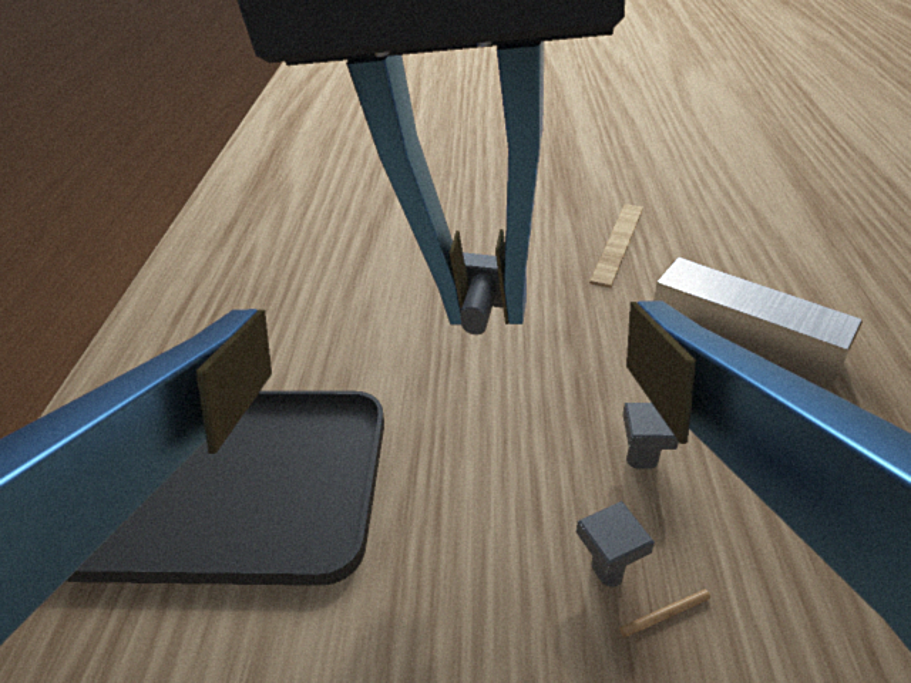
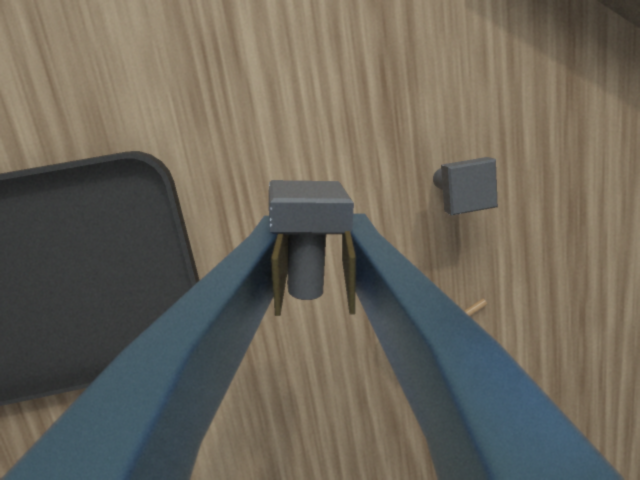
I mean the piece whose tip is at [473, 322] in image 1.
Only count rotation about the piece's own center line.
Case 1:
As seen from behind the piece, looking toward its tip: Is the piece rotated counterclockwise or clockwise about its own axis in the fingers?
counterclockwise

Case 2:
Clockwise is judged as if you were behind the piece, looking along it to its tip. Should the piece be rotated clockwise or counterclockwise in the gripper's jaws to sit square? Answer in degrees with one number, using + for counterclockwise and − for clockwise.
-7
